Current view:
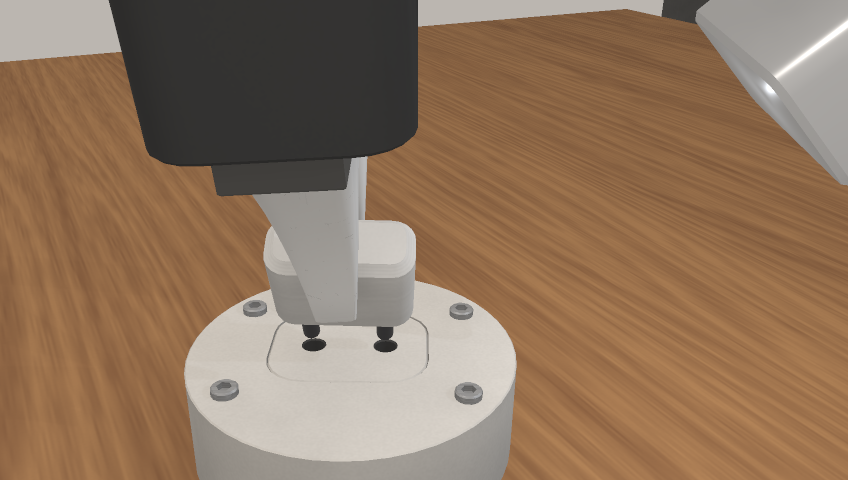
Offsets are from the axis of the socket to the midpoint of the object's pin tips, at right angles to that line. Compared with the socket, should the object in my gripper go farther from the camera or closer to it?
It should go farther from the camera.
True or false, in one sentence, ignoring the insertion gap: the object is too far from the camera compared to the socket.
False, it is not too far from the camera.
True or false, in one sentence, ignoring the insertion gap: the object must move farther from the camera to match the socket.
True, it must move farther from the camera.
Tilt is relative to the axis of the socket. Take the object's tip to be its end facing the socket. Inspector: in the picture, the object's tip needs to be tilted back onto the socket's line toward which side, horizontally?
Left
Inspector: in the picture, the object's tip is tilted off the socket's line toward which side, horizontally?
Right
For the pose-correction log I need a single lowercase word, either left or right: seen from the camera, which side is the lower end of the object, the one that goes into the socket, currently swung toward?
right
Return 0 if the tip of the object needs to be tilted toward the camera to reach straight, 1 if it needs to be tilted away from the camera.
0
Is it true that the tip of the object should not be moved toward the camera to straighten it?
No
